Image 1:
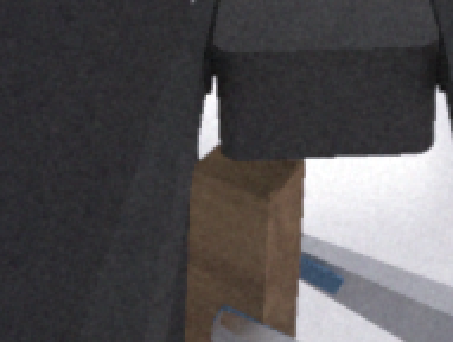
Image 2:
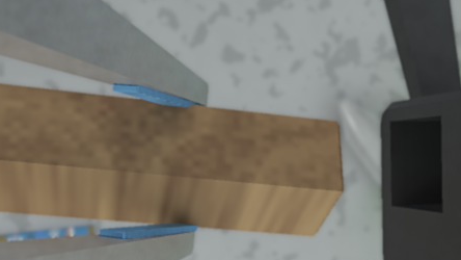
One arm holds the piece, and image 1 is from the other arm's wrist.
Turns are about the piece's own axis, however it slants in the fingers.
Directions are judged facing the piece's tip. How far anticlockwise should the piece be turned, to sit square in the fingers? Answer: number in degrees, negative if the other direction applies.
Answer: 30
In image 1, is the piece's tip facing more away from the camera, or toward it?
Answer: Toward
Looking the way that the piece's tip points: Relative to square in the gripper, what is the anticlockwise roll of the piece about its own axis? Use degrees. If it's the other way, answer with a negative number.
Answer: 30
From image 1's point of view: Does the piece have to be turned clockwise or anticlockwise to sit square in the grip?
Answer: Anticlockwise
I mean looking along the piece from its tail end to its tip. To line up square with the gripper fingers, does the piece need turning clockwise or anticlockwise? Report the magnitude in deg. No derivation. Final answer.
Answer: Clockwise, 30°
